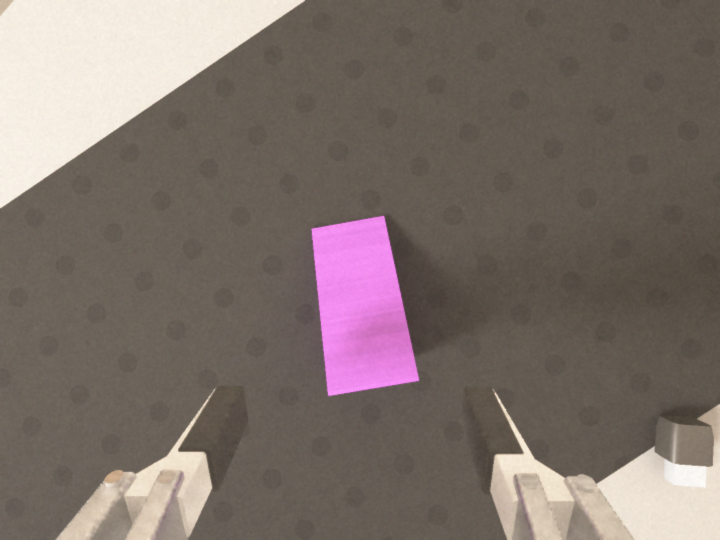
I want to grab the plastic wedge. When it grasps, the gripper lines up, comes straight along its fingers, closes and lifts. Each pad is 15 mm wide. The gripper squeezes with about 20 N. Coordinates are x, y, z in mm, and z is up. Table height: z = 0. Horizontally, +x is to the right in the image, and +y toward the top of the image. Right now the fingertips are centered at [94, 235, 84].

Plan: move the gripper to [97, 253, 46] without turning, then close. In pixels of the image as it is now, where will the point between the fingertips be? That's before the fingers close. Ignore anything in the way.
[362, 342]

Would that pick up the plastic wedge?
No.

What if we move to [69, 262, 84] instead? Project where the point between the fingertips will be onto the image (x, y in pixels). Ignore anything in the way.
[290, 335]

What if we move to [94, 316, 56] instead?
[356, 212]
